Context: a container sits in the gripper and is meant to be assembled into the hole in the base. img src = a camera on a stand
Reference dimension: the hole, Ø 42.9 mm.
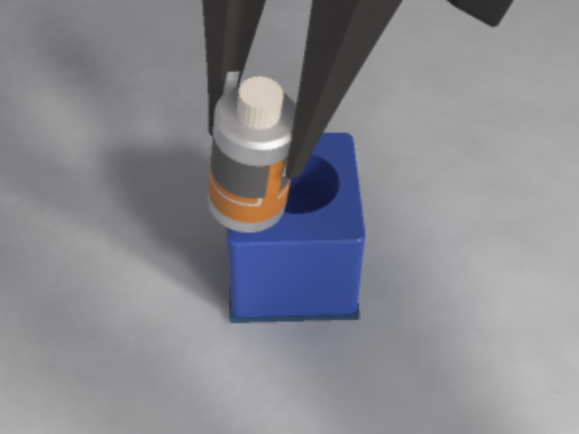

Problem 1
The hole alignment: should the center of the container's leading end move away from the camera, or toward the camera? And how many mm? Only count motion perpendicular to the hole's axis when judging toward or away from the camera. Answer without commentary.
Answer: Away, 27 mm
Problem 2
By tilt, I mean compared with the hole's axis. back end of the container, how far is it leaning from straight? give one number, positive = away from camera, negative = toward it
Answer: -6°
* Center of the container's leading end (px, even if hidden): (246,203)
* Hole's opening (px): (296,182)
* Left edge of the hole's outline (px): (253,181)
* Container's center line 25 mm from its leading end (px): (250,169)
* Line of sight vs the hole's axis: 44°
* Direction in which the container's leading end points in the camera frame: [-0.12, 0.55, 0.83]
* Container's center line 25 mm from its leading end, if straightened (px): (245,165)
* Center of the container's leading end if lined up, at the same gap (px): (297,163)
